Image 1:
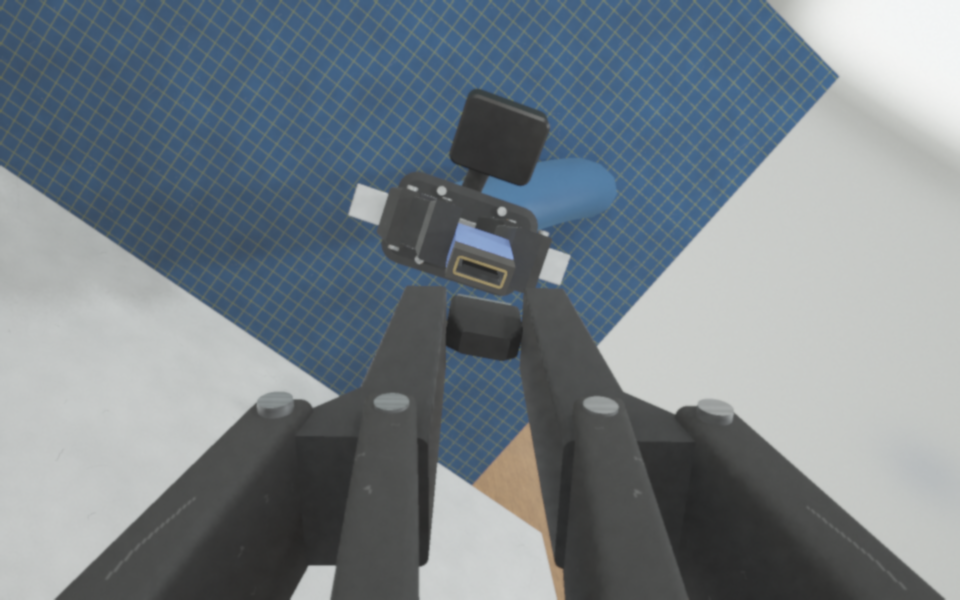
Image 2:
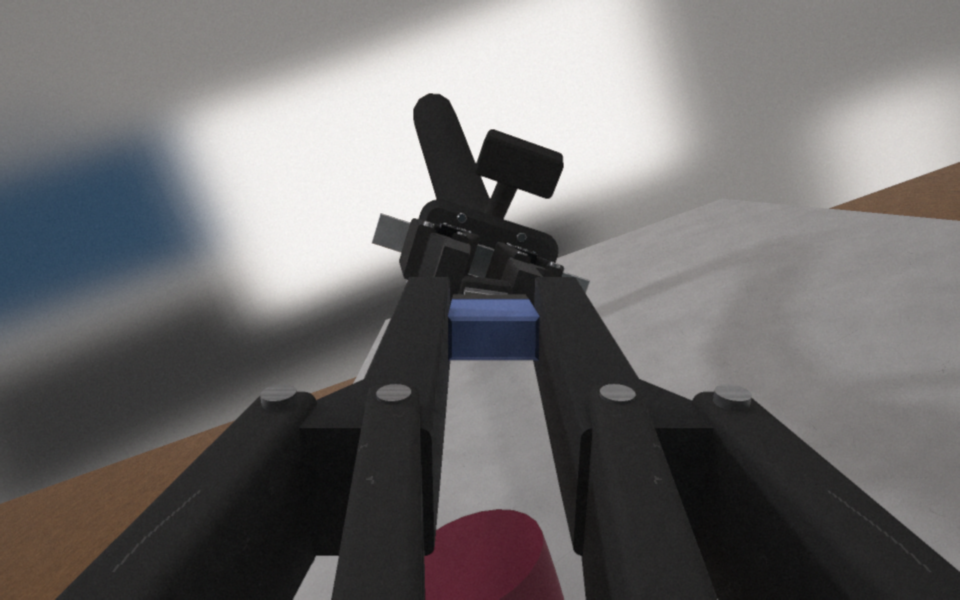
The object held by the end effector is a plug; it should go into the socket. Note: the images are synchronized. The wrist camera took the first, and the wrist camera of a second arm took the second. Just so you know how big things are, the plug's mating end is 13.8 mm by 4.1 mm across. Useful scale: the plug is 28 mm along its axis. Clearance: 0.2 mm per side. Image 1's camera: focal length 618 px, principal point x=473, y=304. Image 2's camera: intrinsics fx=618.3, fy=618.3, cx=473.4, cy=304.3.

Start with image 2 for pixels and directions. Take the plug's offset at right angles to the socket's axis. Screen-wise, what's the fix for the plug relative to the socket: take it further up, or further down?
Take it further up on the screen.
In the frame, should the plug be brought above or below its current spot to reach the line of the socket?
Above
